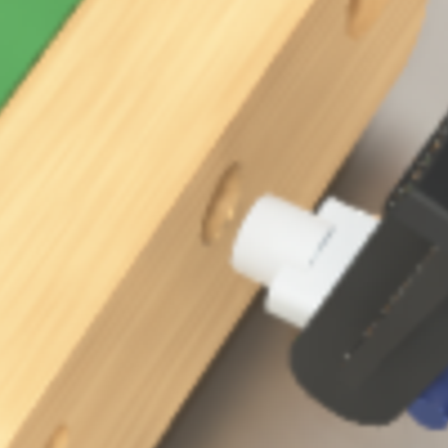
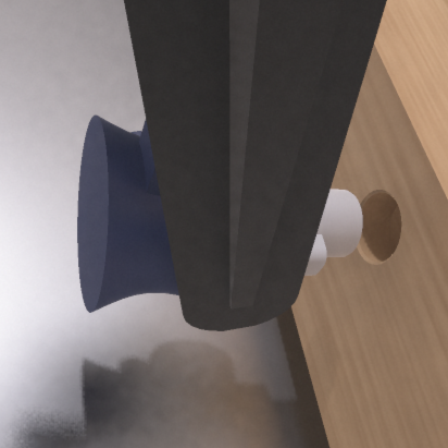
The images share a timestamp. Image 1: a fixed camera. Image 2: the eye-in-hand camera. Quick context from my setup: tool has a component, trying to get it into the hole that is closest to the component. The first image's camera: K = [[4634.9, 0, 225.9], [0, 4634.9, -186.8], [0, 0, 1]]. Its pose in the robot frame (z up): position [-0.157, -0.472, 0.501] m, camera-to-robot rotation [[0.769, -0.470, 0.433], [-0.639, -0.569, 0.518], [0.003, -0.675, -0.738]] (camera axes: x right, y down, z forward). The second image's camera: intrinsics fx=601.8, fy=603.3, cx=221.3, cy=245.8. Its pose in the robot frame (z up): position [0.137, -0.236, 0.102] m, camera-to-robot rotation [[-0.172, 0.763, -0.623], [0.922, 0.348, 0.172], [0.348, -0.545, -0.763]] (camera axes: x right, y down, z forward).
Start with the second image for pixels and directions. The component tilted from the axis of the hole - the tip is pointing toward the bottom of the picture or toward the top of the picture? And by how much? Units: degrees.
1° up
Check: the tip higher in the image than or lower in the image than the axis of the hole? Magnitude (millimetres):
0.2 mm higher
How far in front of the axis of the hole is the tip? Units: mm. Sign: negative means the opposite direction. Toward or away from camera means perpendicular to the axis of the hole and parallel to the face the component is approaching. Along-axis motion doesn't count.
-2.0
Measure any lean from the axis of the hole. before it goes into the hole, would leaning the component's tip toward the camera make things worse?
yes
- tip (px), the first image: [250, 231]
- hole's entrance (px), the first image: [222, 202]
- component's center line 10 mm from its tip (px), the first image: [321, 264]
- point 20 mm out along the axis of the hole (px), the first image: [364, 263]
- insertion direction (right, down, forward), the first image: [-0.88, -0.35, 0.32]
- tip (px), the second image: [344, 223]
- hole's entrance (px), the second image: [376, 227]
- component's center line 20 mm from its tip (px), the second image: [225, 219]
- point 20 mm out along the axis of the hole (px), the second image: [262, 220]
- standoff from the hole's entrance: 4.7 mm
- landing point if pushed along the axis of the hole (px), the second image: [368, 225]
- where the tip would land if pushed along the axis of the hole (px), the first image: [217, 217]
